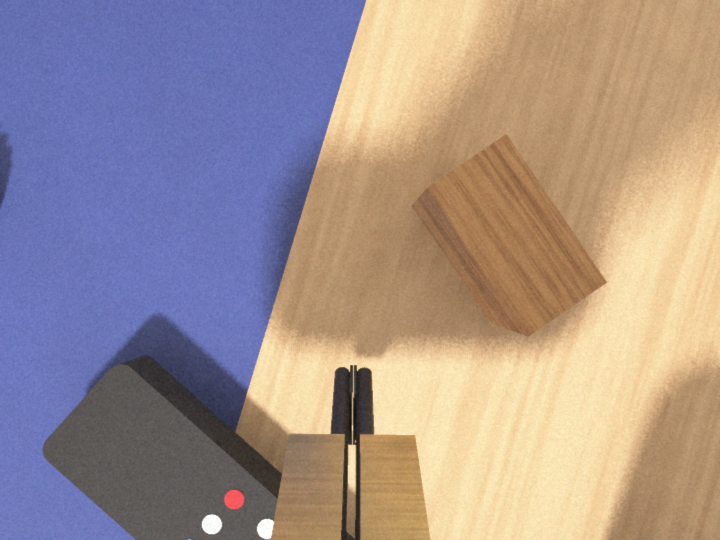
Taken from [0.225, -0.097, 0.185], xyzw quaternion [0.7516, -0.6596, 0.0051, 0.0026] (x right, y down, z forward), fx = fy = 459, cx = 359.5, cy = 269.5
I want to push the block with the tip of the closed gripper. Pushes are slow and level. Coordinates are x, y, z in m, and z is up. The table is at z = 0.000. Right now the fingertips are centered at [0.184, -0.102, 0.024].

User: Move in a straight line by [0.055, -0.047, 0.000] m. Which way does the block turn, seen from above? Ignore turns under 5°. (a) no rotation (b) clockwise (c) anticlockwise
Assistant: c

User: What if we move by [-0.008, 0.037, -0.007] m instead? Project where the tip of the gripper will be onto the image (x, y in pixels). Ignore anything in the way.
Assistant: [251, 393]
